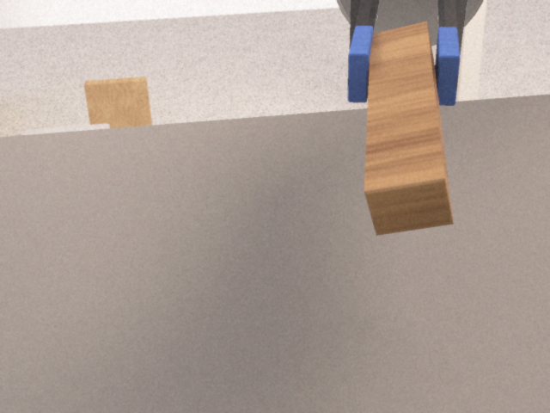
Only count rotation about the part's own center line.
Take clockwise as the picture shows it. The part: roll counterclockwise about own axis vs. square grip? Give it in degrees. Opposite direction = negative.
14
